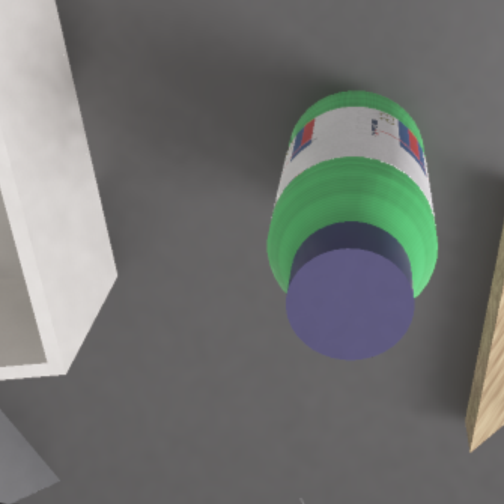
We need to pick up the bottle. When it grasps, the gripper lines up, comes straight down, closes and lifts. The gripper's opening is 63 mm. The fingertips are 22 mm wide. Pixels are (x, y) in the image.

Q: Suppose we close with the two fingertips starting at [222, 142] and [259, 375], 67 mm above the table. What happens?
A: It slips out as the fingers close.
